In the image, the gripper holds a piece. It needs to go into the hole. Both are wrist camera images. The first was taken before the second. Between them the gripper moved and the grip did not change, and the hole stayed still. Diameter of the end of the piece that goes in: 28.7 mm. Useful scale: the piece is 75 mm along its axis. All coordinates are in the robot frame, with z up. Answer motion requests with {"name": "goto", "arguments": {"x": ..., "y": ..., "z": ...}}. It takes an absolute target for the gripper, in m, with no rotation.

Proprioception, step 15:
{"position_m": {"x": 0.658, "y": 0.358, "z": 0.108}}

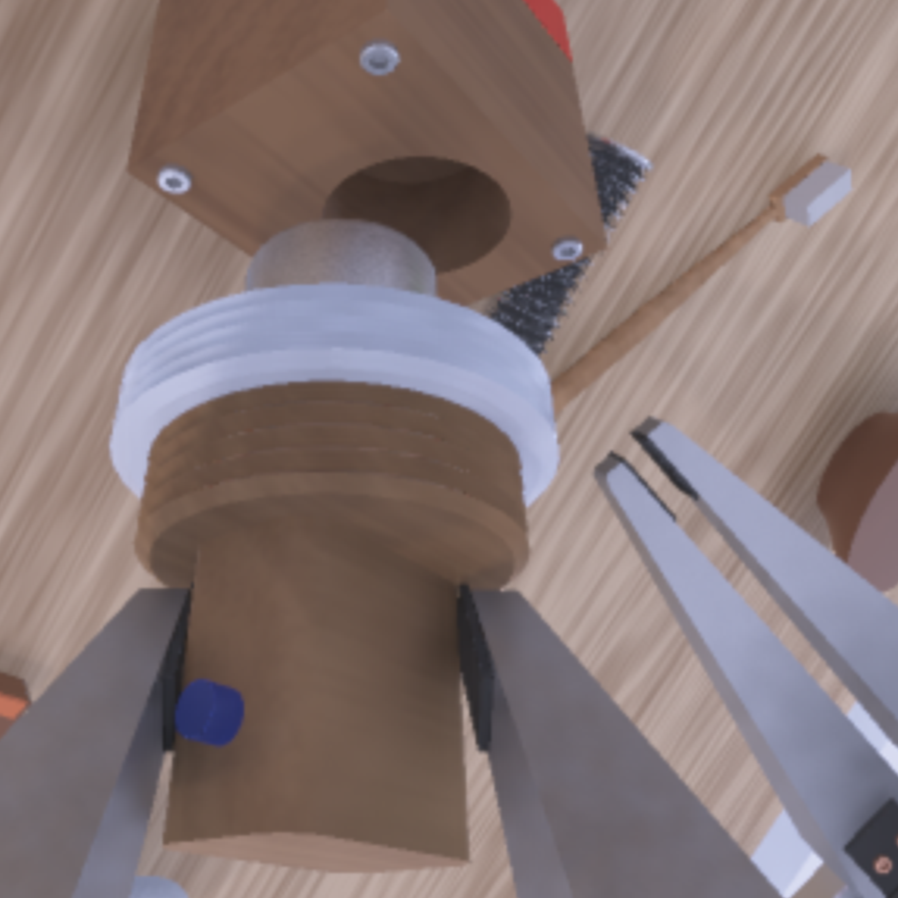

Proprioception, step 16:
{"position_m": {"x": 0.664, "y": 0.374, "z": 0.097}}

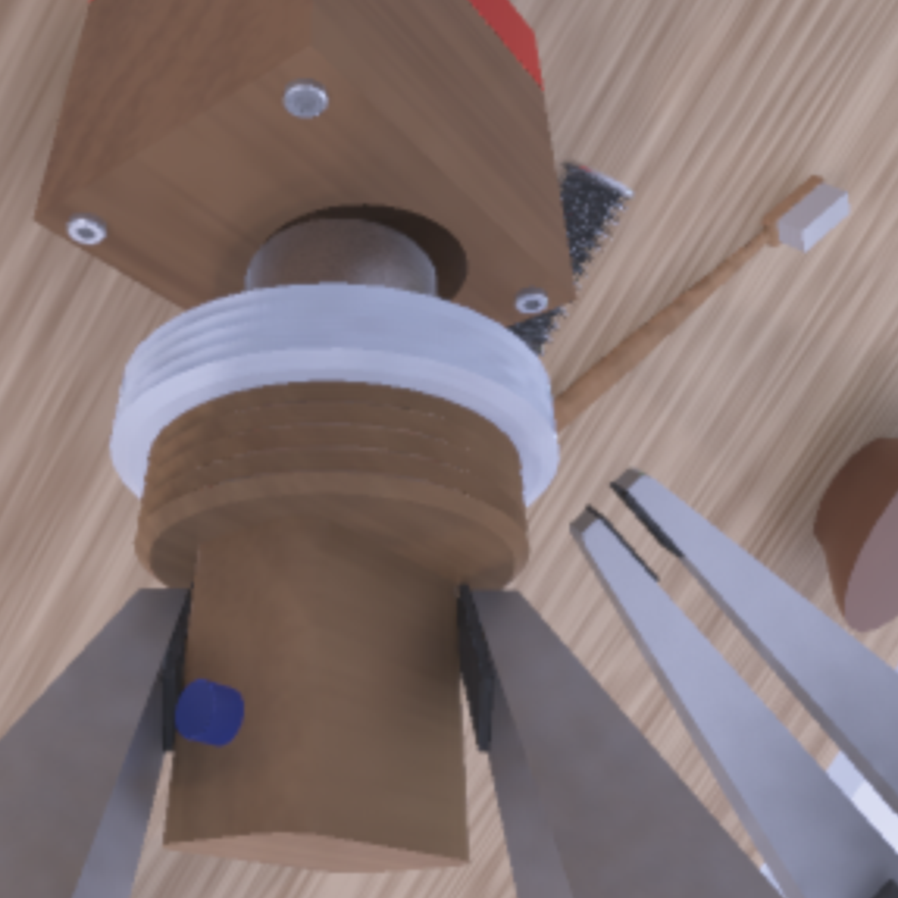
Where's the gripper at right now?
{"x": 0.664, "y": 0.374, "z": 0.097}
